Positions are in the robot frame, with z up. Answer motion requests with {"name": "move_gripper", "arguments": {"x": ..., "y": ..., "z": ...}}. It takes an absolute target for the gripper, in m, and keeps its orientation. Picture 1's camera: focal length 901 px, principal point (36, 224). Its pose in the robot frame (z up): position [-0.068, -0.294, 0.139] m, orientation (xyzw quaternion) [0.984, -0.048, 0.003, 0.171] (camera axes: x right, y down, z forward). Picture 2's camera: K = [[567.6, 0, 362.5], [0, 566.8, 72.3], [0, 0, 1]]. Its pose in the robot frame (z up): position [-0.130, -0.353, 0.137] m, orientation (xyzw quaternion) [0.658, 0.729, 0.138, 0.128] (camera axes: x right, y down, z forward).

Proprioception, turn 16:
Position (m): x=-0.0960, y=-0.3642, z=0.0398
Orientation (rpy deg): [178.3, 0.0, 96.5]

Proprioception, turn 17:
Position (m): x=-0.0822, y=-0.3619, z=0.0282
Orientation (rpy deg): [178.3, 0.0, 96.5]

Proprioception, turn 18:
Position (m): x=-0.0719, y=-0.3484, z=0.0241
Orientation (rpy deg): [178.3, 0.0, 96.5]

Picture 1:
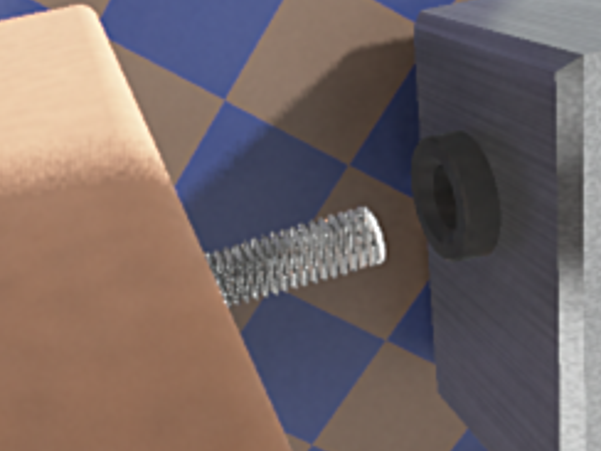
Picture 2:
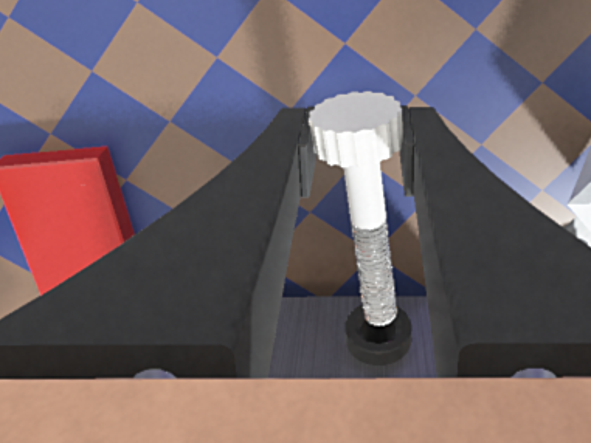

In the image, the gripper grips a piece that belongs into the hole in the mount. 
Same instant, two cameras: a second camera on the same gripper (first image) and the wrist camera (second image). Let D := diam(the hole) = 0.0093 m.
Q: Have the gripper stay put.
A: {"name": "move_gripper", "arguments": {"x": -0.0719, "y": -0.3484, "z": 0.0241}}
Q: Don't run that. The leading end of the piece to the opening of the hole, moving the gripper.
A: {"name": "move_gripper", "arguments": {"x": -0.0602, "y": -0.3474, "z": 0.0163}}
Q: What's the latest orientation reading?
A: [178.3, 0.0, 96.5]
